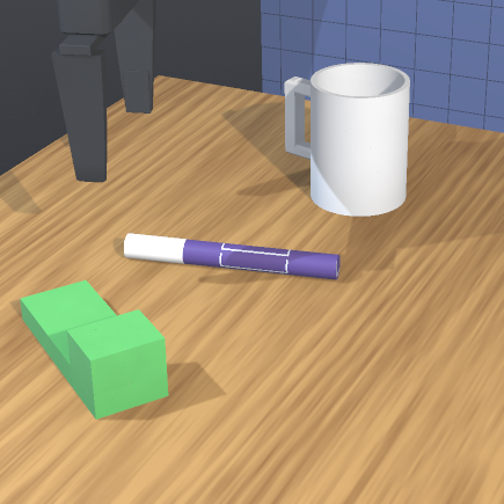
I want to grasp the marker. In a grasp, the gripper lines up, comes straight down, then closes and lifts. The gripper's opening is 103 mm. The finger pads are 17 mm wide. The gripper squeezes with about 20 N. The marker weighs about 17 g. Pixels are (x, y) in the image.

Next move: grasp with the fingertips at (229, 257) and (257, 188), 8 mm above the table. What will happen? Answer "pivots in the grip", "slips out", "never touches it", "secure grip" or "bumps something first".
bumps something first
